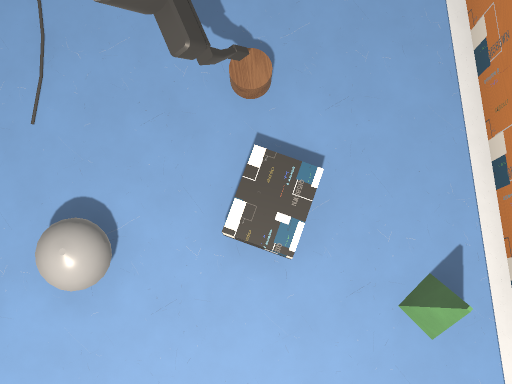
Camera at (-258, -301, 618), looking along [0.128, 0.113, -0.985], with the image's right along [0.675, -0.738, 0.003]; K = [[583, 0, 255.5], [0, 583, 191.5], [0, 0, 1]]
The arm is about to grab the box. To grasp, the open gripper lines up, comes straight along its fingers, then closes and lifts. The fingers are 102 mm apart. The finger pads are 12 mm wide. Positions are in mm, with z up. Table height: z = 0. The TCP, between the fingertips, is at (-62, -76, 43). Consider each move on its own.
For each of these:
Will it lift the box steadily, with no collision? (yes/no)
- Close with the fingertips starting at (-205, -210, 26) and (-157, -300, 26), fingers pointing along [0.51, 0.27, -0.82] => yes
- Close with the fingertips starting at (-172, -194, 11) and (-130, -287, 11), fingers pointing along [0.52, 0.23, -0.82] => yes
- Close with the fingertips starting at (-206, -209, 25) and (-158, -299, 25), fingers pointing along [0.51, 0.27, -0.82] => yes
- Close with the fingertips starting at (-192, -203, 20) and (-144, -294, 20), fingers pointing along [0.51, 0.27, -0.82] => yes
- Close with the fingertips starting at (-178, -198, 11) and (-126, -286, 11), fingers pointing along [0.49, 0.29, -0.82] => yes
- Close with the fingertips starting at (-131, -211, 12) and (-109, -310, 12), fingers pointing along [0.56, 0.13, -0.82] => no
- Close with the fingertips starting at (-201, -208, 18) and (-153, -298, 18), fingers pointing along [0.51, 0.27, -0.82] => yes
